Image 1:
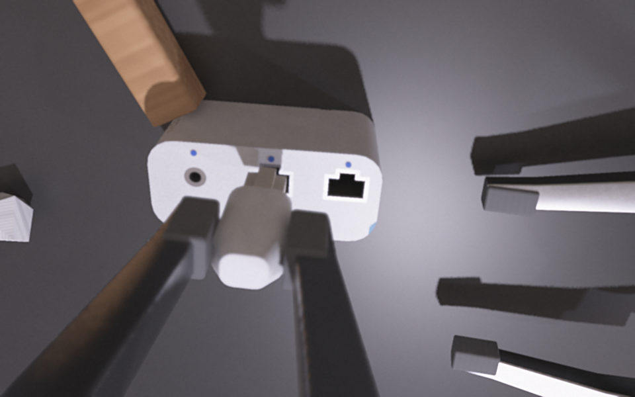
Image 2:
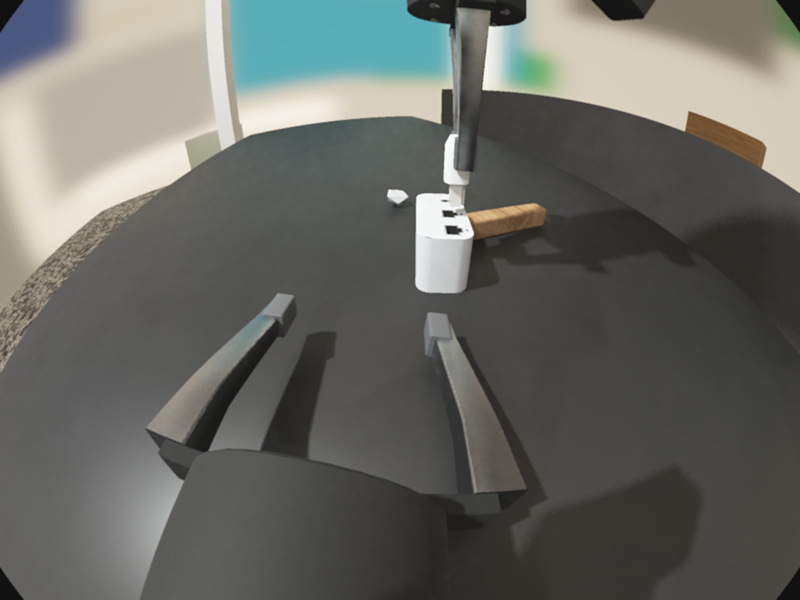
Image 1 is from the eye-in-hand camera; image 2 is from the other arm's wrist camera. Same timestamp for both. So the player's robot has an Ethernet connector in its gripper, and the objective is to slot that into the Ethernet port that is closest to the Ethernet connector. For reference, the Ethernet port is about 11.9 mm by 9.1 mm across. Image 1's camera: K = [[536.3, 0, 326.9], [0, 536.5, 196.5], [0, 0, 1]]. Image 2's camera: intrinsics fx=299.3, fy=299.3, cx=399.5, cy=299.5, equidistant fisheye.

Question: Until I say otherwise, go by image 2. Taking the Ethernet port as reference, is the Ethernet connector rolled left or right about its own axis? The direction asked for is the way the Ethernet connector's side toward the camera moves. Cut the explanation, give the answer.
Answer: left
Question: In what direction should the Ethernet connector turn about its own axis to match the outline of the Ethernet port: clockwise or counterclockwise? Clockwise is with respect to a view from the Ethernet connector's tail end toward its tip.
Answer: counterclockwise
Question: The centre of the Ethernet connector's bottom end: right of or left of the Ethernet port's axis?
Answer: right
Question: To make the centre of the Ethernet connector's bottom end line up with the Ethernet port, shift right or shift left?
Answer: left
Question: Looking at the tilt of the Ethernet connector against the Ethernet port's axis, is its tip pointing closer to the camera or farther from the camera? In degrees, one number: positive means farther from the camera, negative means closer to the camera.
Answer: 0
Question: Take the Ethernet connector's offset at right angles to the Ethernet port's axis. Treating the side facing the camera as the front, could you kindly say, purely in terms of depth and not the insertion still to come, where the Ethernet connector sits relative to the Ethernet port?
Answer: Behind it
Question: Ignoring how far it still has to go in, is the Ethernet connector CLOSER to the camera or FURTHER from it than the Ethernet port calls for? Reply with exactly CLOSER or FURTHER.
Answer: FURTHER
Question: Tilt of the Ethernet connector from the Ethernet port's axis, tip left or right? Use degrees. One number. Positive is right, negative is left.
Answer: 0
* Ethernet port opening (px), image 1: (270,182)
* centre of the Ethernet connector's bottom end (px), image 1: (266,183)
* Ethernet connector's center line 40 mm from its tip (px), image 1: (246,264)
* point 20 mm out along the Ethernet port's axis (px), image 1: (262,216)
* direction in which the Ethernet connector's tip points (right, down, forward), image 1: [0.02, -0.50, 0.86]
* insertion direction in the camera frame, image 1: [0.02, -0.50, 0.86]
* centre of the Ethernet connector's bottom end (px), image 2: (454,203)
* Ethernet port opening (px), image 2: (448,213)
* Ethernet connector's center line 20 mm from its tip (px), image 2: (456,173)
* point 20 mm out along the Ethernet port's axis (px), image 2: (450,184)
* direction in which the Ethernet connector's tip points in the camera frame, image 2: [0.01, 0.78, 0.63]
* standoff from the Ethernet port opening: 7.0 mm
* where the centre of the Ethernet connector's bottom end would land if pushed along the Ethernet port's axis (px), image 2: (453,213)
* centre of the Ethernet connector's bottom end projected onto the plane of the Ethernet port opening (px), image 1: (269,172)
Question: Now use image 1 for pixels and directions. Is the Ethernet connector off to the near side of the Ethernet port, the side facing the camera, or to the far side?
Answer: near
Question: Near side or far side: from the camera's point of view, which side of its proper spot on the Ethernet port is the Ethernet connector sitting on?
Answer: Near side
